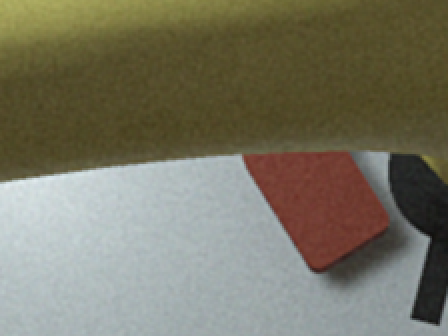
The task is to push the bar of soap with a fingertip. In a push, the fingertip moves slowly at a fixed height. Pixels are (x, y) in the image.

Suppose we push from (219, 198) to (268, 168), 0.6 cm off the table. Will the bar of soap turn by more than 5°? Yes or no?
Yes
